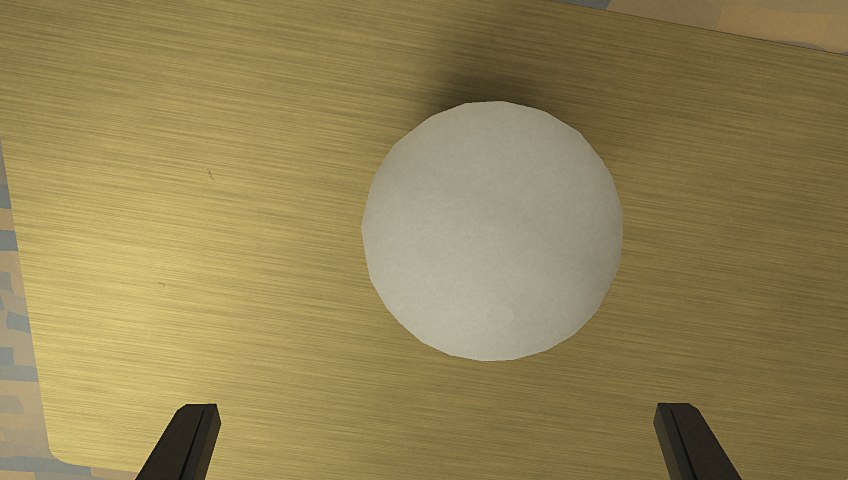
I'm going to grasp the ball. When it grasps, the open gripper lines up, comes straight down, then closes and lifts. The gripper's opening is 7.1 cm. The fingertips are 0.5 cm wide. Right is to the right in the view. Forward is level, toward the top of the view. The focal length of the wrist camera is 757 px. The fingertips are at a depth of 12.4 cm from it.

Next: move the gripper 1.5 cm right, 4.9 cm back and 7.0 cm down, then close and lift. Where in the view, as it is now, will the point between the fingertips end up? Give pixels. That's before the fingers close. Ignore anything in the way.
[486, 340]

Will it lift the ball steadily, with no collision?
No.

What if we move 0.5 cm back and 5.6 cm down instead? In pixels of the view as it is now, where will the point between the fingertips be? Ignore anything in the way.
[435, 239]

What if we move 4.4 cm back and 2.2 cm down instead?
[434, 476]

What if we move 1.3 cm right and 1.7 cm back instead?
[510, 479]

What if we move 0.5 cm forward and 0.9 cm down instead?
[436, 352]

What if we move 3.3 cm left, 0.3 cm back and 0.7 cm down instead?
[247, 391]

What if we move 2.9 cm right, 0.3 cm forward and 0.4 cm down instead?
[609, 382]

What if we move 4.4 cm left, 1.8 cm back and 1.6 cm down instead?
[211, 410]

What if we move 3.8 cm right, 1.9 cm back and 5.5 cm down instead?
[595, 291]
